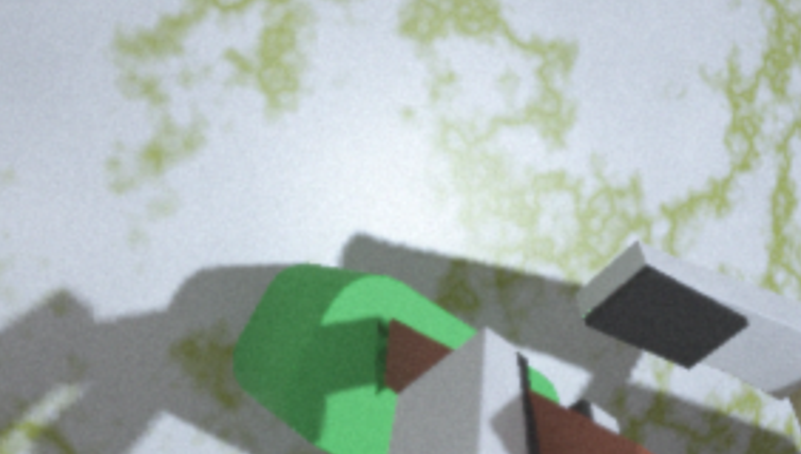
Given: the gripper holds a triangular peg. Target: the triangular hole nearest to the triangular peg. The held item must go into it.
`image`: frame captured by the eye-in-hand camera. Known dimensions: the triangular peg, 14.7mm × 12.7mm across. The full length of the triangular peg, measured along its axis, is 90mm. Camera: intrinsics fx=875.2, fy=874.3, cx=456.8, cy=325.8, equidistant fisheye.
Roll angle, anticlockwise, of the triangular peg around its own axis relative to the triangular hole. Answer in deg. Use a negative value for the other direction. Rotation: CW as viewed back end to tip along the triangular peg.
-1.8

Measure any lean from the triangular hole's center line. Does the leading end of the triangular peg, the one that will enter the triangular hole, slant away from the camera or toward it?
away

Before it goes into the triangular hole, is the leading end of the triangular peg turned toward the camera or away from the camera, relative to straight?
away

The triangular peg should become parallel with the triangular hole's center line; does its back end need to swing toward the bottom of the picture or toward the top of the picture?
Up

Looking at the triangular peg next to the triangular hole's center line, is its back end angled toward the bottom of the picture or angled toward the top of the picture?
Down

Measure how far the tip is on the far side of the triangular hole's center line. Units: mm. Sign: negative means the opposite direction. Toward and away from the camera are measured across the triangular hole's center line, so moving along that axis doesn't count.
+0.4

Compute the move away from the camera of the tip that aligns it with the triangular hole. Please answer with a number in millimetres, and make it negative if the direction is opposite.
-0.4
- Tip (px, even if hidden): (405, 350)
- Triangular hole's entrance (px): (396, 358)
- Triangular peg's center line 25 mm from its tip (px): (450, 378)
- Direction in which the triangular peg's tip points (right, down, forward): [-0.39, -0.18, 0.90]
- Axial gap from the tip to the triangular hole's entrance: 1.7 mm
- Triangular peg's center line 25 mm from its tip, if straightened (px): (461, 370)
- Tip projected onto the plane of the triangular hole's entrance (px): (401, 349)
